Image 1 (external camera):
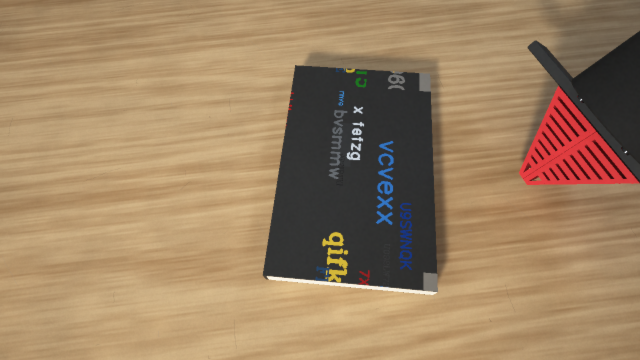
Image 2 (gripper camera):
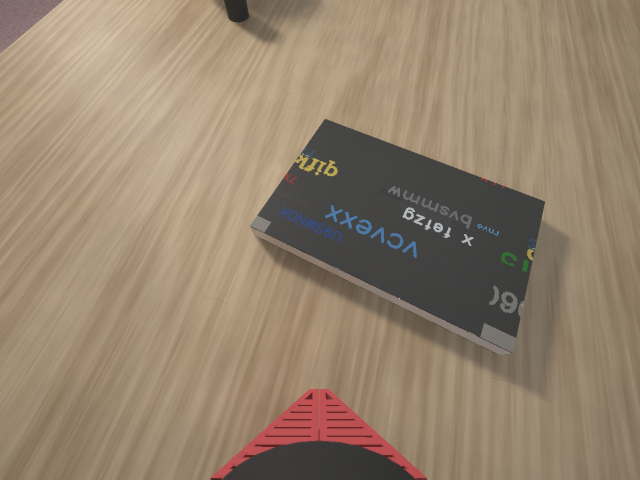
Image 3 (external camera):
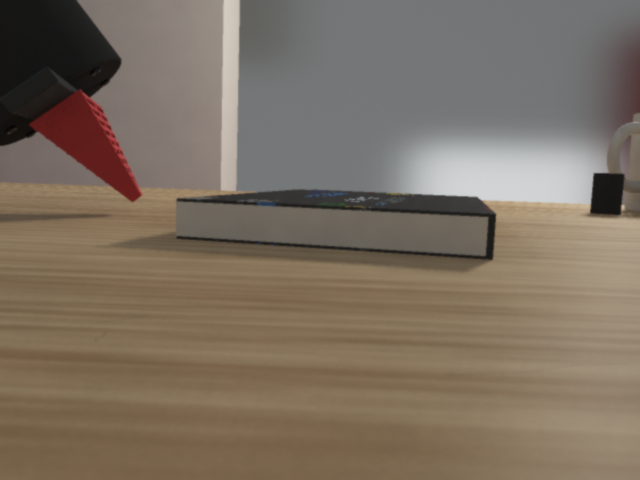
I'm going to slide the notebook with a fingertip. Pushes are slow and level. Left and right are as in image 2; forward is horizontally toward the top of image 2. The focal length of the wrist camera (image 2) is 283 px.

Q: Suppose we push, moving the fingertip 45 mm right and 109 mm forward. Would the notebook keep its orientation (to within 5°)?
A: No.
